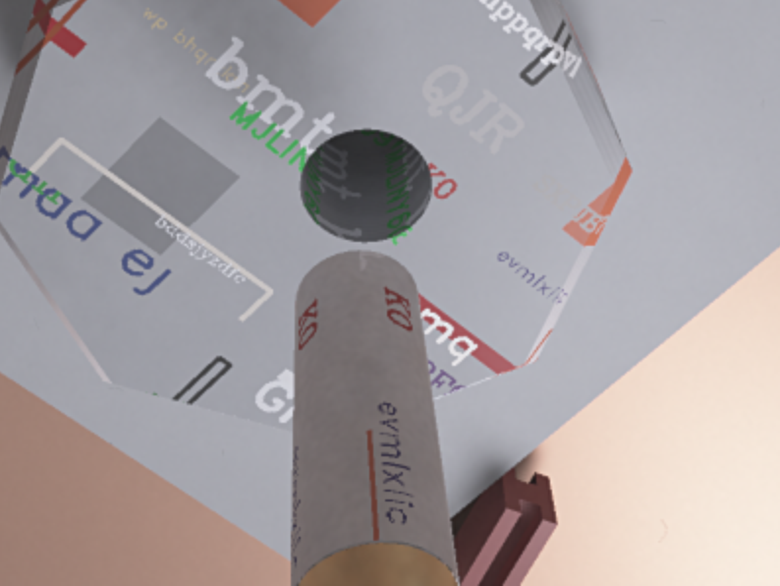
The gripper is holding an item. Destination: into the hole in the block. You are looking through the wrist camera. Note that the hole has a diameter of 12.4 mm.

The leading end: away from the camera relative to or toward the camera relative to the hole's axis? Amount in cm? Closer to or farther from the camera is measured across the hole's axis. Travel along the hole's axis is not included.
0.35 cm away
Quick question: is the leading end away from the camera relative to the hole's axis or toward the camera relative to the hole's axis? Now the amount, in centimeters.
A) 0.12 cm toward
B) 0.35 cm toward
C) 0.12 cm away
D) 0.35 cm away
D
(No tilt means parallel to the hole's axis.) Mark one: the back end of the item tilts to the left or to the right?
right
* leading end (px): [356, 298]
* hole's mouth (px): [366, 186]
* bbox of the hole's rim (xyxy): [299, 129, 431, 242]
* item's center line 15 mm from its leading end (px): [365, 440]
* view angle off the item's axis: 40°
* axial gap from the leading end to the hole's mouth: 1.11 cm
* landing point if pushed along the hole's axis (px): [358, 218]
